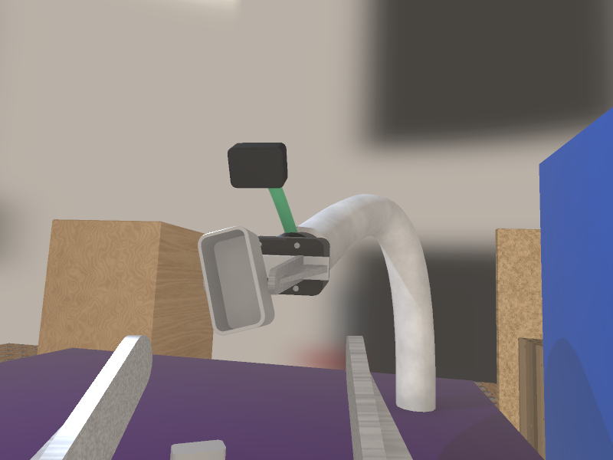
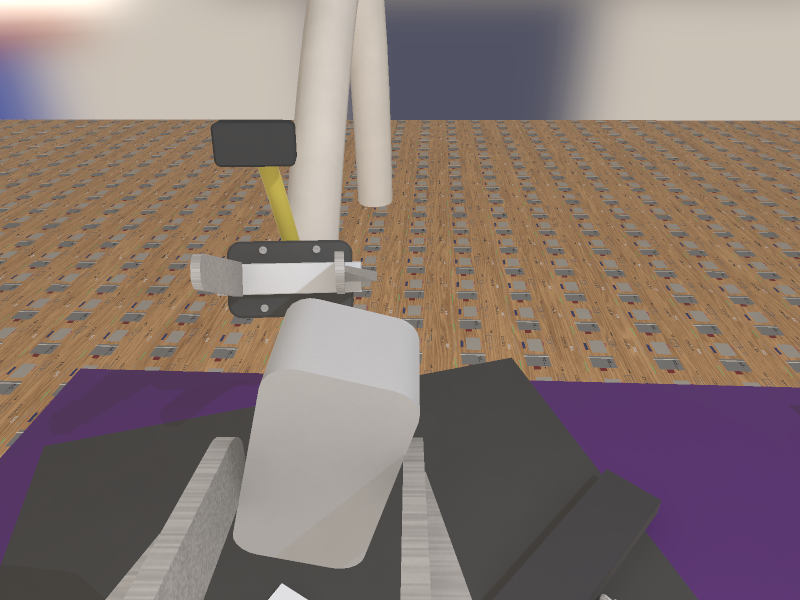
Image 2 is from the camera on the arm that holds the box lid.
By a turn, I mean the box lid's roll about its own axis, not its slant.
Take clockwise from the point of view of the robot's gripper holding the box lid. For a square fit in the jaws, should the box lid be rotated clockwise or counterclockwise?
Counterclockwise
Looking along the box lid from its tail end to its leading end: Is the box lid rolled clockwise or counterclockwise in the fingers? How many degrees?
15.9° clockwise
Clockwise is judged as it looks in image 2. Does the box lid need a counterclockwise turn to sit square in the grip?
Yes
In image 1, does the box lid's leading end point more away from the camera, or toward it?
Toward
